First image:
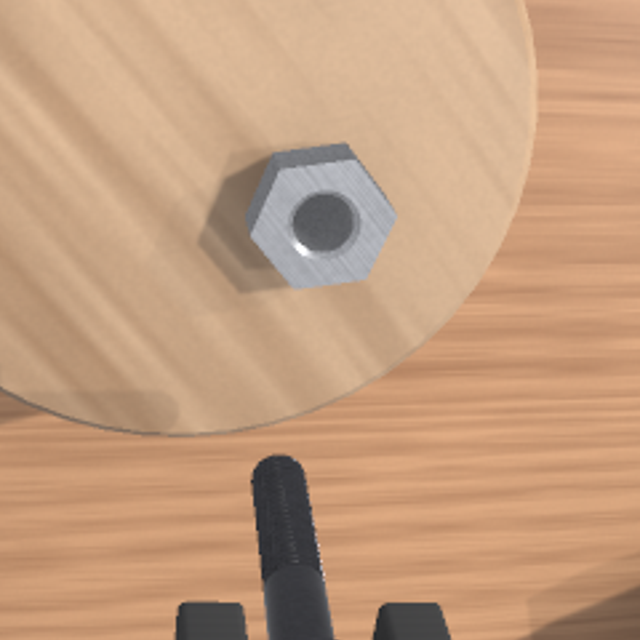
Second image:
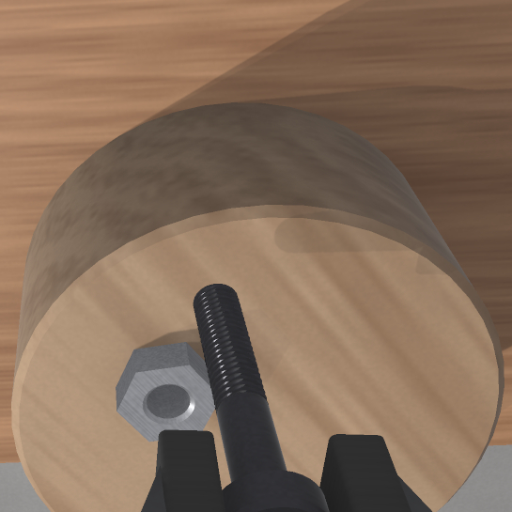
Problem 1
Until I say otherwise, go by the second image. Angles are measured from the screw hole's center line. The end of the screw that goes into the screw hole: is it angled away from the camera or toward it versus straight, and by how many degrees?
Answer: Toward the camera, 3°
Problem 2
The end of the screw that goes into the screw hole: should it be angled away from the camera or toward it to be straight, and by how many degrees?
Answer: Away from the camera, 3°
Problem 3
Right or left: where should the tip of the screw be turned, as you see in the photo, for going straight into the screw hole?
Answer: right
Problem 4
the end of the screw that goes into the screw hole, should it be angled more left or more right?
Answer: right
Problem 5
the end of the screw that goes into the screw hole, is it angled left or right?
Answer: left
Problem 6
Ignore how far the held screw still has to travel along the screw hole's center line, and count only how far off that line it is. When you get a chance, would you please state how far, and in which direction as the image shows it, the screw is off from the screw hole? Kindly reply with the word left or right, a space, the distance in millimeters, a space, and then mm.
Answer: right 8.5 mm
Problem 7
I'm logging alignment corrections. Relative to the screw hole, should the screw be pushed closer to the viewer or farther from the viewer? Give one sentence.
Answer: It should be pushed farther from the viewer.
